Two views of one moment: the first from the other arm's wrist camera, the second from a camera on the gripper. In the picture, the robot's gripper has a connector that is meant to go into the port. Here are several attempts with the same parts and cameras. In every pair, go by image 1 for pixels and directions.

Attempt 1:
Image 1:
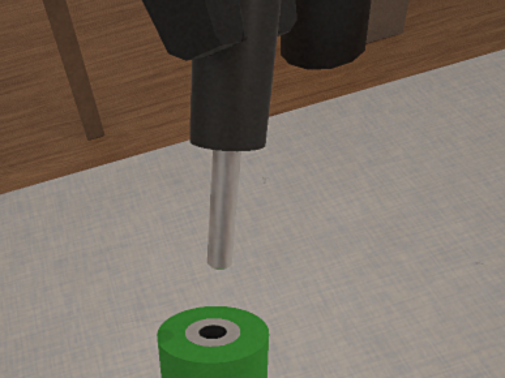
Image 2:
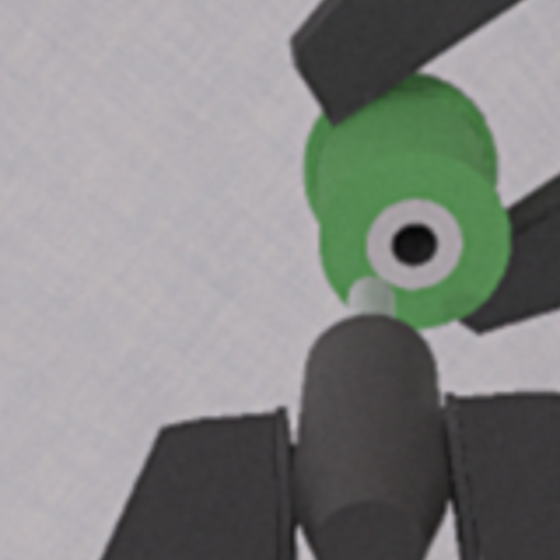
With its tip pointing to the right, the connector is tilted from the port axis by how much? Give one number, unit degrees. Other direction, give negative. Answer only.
-4.7

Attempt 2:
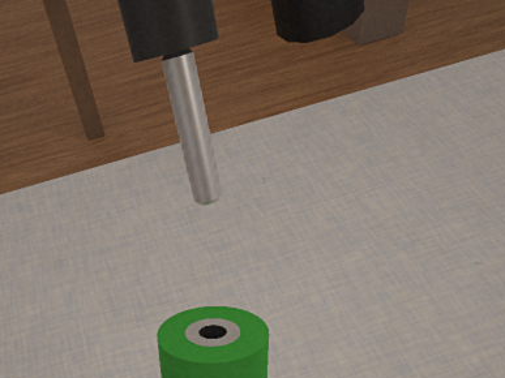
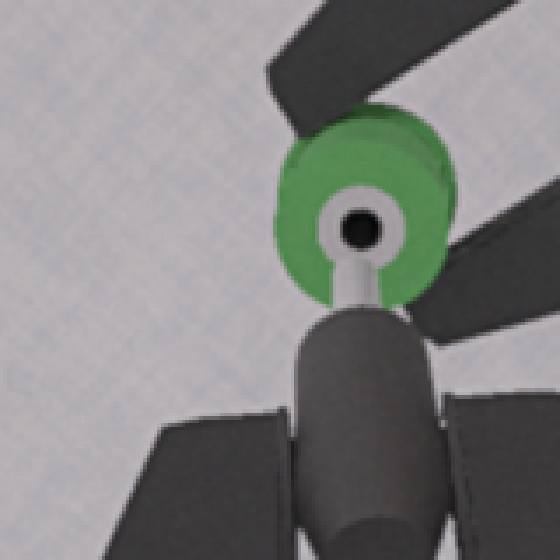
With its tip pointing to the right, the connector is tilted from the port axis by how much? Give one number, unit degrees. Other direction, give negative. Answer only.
10.9

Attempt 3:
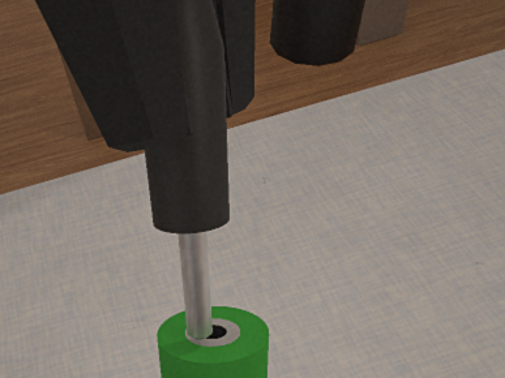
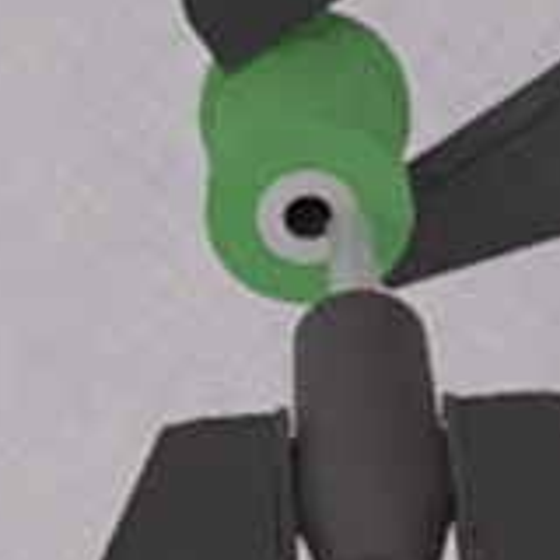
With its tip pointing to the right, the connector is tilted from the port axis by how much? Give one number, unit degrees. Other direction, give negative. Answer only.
1.5

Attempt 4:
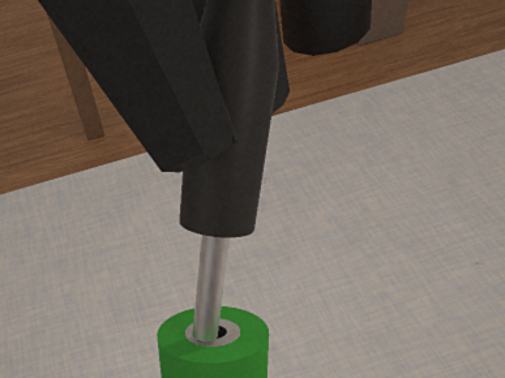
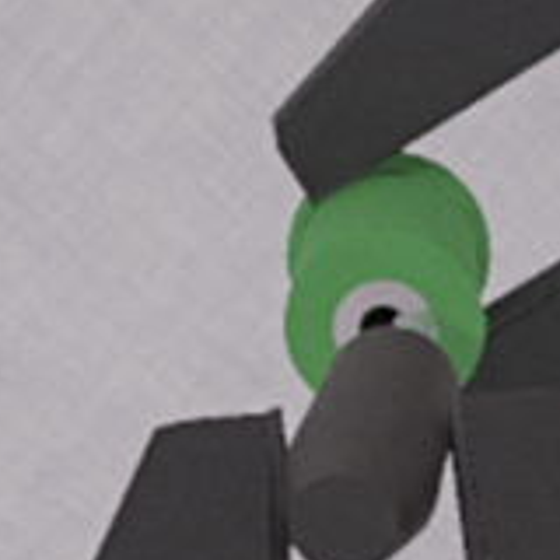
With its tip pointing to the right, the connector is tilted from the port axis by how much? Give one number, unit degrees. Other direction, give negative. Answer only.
-7.5
